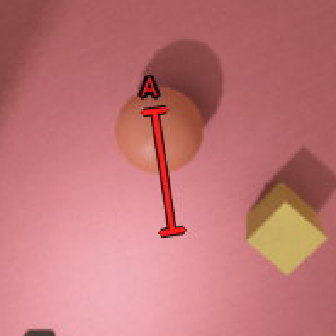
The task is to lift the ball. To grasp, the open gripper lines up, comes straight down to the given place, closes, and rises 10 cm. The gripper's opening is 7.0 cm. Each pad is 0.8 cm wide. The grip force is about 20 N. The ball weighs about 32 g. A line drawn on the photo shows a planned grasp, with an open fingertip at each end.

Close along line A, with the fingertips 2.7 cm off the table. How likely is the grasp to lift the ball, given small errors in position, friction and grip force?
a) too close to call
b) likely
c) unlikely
c
